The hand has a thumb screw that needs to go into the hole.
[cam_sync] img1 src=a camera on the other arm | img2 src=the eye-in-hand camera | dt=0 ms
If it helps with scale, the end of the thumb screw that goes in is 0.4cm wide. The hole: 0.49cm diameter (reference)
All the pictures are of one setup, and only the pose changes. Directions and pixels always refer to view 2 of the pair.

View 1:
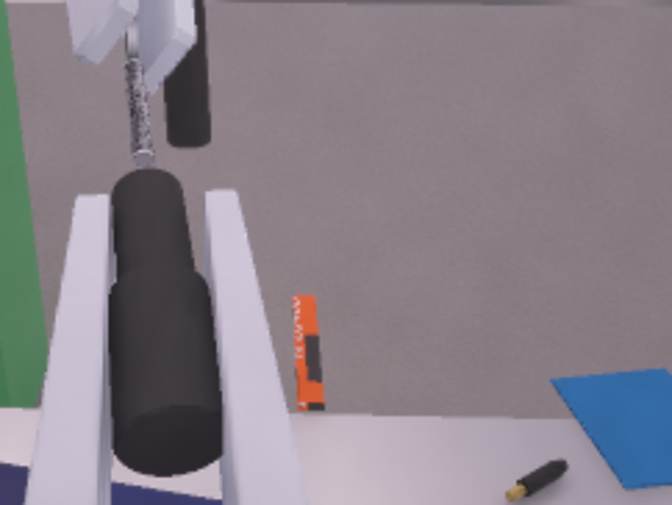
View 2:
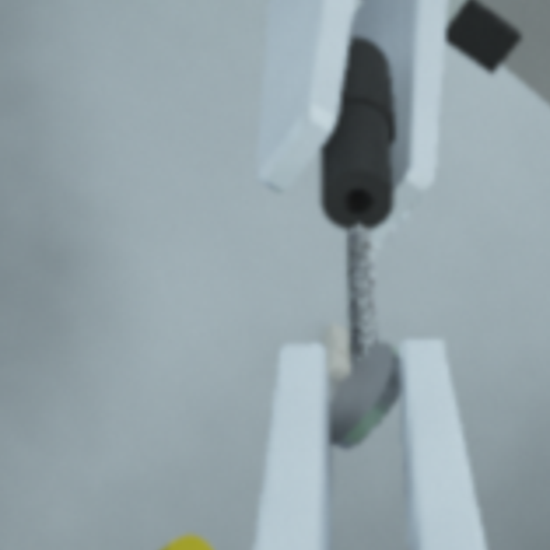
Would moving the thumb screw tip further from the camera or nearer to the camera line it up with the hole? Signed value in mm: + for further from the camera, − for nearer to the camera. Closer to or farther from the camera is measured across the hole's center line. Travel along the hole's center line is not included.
0.0
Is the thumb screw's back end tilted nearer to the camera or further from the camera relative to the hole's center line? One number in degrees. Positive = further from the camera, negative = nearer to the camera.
0
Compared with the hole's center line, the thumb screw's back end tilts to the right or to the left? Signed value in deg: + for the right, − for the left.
0
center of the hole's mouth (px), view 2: (357, 201)
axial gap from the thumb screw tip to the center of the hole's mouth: 9.8 mm

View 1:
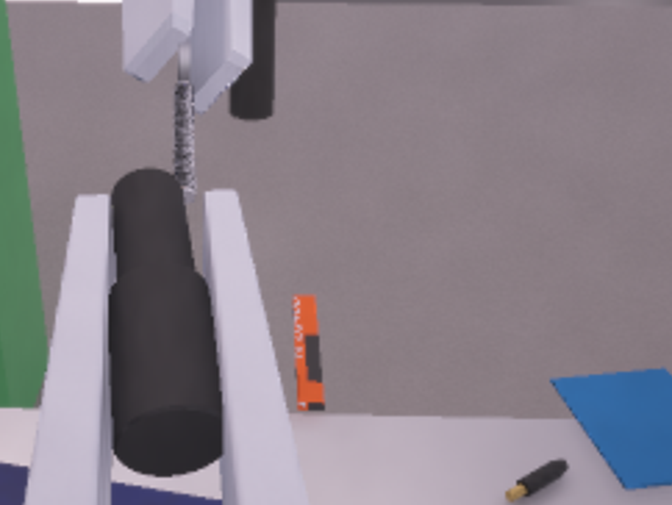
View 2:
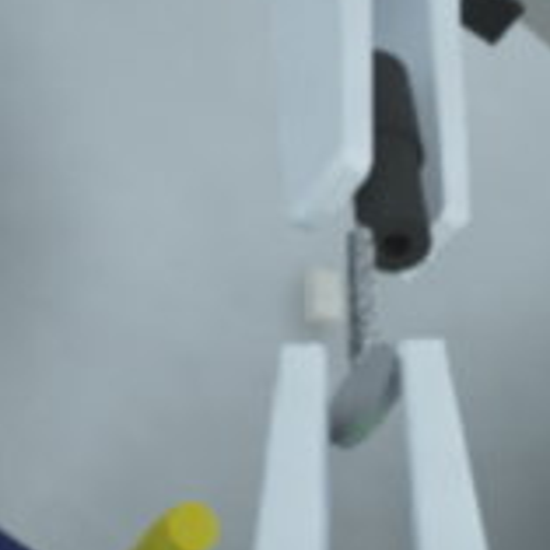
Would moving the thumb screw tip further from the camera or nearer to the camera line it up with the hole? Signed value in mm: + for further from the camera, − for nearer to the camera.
3.2
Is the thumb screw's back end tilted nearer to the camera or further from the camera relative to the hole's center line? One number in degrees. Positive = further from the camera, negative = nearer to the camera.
-6
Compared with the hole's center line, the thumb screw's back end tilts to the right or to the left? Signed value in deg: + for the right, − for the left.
-2
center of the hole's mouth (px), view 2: (395, 245)
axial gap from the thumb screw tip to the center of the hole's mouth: 0.3 mm

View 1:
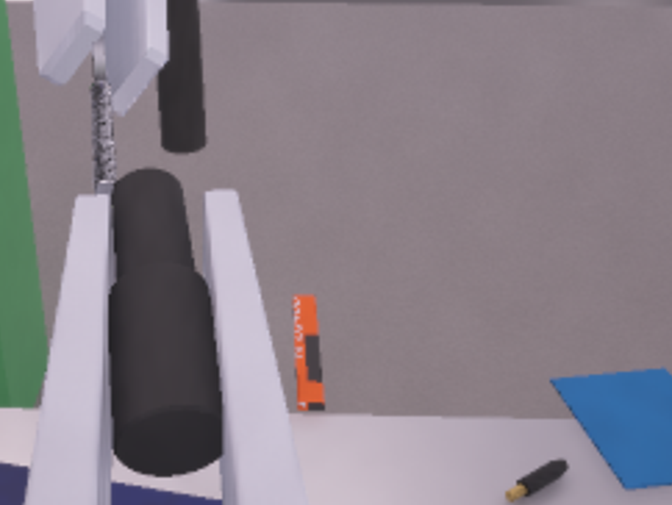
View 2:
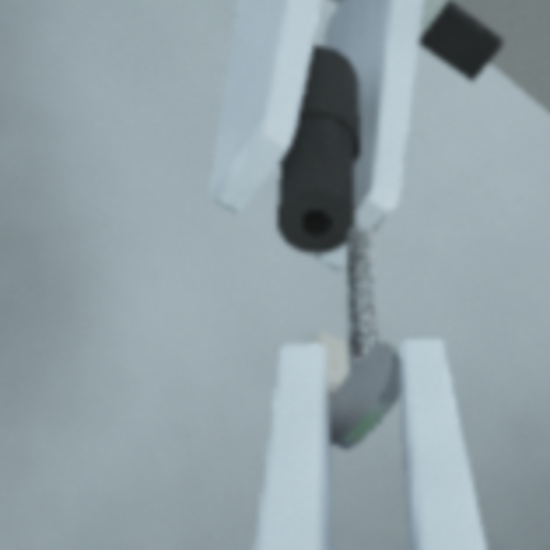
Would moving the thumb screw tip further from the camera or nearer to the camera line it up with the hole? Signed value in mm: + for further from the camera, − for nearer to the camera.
-2.4
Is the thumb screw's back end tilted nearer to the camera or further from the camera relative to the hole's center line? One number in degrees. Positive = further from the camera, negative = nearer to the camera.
0
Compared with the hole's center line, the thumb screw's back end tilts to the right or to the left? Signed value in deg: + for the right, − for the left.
0
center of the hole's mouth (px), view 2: (316, 222)
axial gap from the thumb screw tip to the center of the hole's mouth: 0.2 mm

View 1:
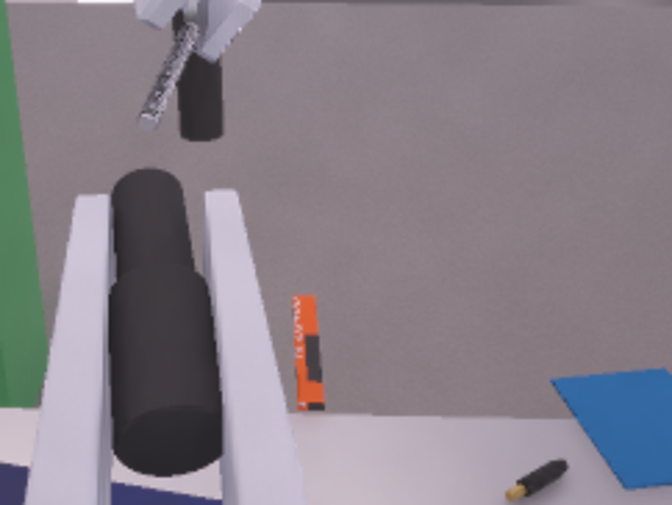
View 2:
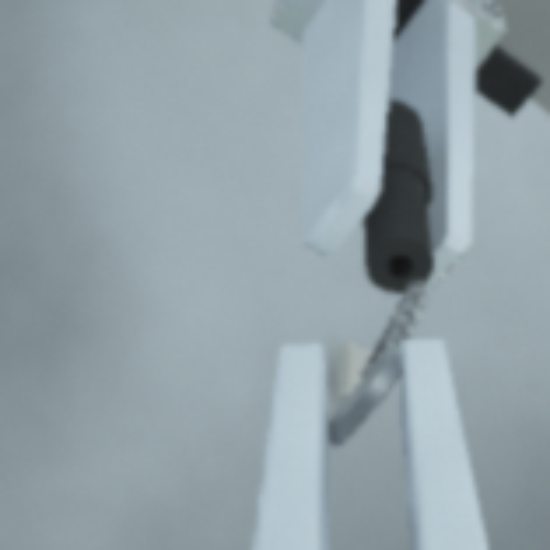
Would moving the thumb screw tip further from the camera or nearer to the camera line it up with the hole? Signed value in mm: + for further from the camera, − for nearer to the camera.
4.5
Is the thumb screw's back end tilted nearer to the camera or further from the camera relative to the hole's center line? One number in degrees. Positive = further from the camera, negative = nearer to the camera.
-17
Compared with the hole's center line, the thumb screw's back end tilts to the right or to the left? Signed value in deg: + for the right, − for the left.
-13
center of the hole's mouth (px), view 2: (400, 266)
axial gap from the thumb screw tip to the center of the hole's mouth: 13.4 mm
